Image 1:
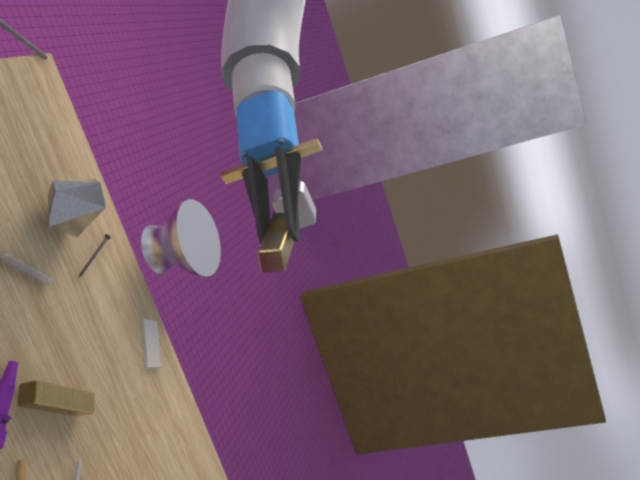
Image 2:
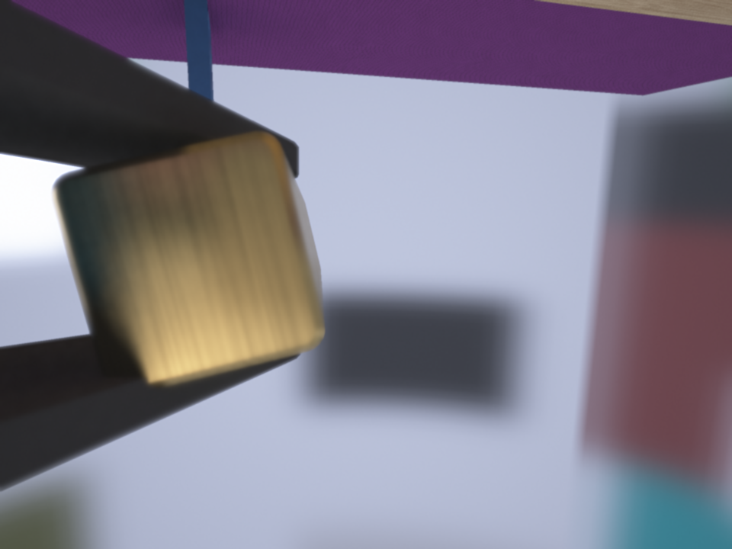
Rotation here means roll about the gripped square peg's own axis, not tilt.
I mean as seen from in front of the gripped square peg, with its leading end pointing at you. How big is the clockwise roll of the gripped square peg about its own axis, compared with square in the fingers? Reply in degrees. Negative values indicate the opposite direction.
+13.0
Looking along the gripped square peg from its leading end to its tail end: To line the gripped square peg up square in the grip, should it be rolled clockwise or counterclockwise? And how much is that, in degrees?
13.0° counterclockwise
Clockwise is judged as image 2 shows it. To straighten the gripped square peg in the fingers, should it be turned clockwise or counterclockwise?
Clockwise
